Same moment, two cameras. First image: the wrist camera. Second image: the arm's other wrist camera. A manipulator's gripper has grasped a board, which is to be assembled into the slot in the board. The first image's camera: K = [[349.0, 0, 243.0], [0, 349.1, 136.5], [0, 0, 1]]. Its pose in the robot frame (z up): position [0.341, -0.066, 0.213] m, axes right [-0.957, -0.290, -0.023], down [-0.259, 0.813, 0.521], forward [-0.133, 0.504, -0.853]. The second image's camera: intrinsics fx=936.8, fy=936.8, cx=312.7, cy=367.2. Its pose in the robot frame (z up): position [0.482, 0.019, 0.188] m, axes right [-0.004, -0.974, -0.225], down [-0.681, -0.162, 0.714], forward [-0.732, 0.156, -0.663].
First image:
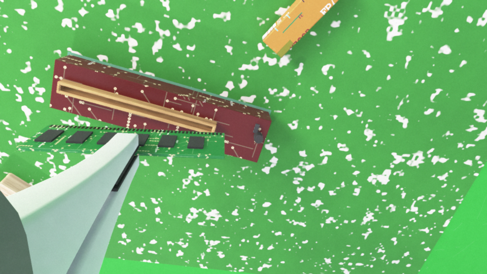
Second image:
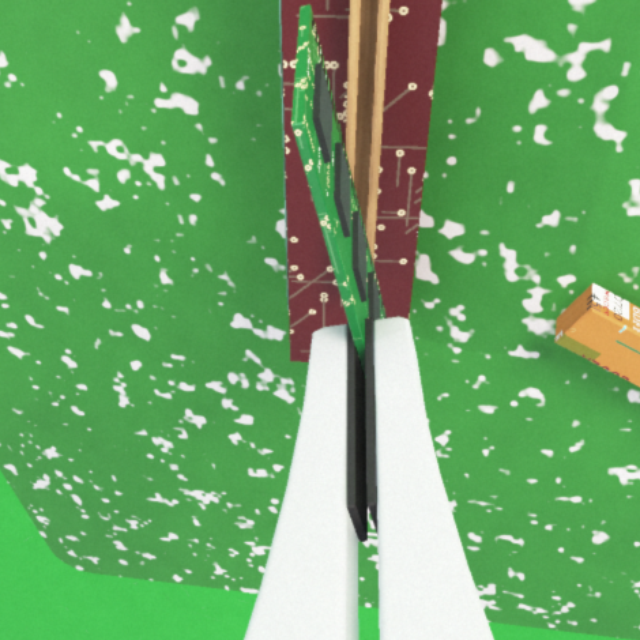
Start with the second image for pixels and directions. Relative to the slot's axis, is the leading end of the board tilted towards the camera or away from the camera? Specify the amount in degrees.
Towards, 1°

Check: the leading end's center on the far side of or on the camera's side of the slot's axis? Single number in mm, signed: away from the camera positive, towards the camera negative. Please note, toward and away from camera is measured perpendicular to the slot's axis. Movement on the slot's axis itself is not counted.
7.8

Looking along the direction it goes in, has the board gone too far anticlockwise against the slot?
Yes

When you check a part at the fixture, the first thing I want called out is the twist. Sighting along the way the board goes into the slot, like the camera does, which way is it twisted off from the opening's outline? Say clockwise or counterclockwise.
counterclockwise
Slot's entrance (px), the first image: (138, 109)
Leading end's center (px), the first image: (138, 130)
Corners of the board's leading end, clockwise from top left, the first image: (53, 124), (220, 132), (220, 135), (54, 127)
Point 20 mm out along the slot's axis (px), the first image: (129, 119)
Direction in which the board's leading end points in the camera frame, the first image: [-0.05, -0.35, 0.93]
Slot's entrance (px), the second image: (364, 109)
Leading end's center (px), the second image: (362, 235)
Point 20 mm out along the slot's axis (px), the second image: (364, 167)
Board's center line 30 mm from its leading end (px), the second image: (363, 354)
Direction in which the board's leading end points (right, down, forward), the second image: [0.03, -0.74, 0.67]
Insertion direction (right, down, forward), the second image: [0.04, -0.73, 0.68]
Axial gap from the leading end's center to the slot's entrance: 30.7 mm
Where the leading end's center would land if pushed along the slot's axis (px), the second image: (363, 142)
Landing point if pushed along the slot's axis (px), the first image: (150, 113)

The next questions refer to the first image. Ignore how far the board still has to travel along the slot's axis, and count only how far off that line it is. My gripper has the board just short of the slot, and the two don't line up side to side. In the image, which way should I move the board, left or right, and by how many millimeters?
Left, 7.4 mm

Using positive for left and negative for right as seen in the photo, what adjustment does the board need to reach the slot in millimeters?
+7.4 mm
